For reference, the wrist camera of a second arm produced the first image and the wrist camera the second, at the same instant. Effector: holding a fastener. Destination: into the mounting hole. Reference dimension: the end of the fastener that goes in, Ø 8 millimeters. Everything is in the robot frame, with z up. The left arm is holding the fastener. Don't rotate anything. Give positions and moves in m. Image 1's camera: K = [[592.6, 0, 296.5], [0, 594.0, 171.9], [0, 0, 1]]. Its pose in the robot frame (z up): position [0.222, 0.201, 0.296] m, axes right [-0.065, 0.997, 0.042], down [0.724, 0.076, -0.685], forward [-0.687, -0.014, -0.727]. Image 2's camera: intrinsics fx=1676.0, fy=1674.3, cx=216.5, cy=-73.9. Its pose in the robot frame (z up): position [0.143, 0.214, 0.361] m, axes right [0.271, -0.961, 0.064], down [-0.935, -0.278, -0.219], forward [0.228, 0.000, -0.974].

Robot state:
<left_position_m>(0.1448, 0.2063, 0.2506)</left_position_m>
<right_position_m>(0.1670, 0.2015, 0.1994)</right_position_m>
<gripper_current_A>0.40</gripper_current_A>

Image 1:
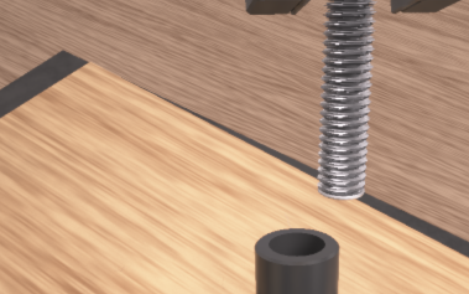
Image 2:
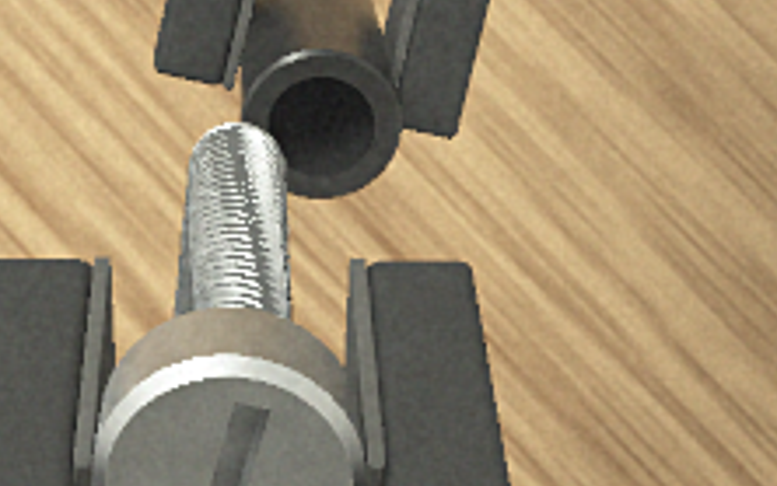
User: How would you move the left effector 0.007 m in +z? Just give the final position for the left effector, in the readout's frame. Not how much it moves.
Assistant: (0.1448, 0.2063, 0.2576)
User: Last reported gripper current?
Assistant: 0.40 A
